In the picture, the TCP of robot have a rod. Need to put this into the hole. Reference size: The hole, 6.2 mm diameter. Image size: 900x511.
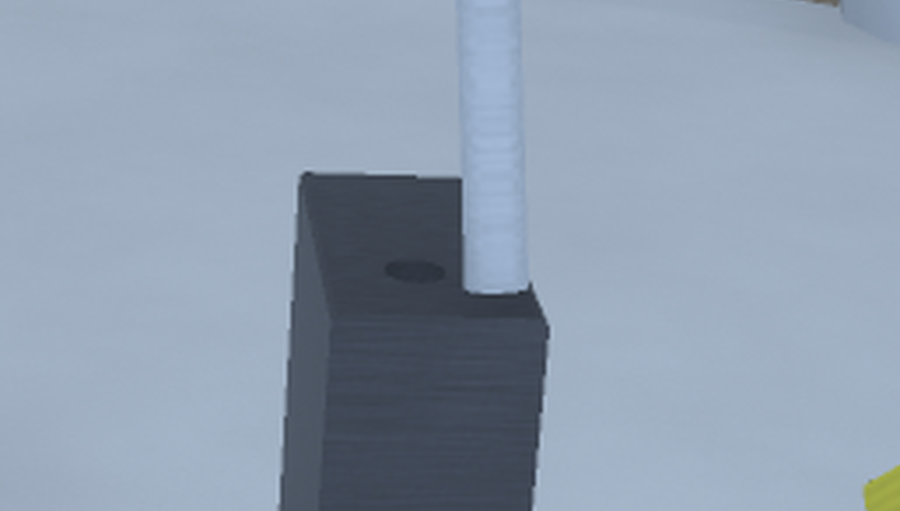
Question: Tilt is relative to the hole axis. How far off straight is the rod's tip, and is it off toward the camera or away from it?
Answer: 10.6°, toward the camera
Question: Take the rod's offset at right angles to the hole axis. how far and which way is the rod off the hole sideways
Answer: 7.7 mm right
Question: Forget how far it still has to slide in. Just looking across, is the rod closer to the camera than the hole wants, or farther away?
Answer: closer
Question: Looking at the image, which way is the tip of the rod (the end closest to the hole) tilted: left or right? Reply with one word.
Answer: right
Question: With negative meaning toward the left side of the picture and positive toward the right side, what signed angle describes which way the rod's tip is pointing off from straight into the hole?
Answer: +6.4°
